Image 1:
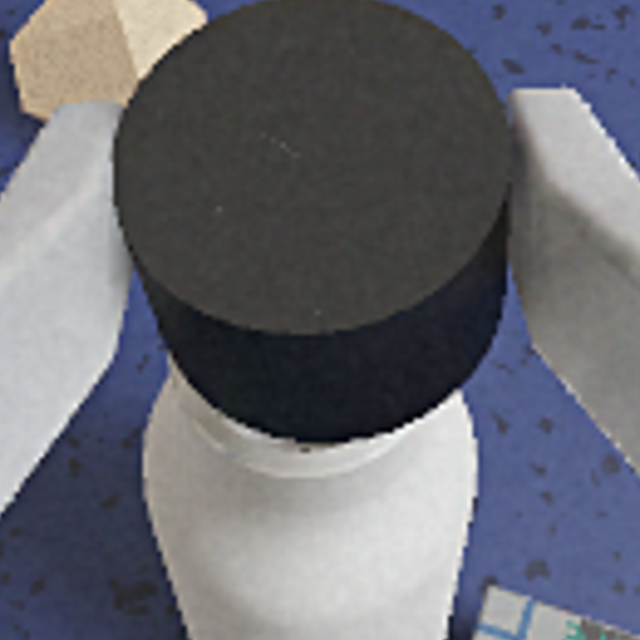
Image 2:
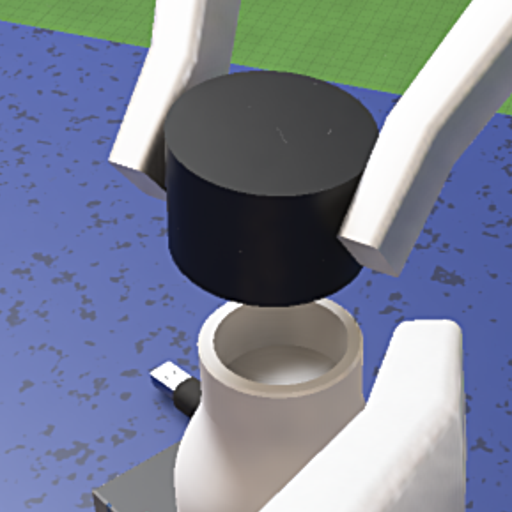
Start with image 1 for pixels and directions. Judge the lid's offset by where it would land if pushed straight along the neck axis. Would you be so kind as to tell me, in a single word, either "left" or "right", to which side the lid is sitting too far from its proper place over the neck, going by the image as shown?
right
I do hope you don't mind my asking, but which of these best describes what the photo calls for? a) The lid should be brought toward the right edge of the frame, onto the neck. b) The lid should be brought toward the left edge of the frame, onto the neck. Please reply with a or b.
b
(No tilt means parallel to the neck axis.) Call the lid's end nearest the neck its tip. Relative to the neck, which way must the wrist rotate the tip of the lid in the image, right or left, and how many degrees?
Left, 4 degrees
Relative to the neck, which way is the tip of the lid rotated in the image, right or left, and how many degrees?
Right, 4 degrees
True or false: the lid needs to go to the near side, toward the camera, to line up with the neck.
False
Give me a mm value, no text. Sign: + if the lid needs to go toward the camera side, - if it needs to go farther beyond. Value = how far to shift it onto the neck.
-2.4
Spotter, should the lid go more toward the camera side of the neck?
No
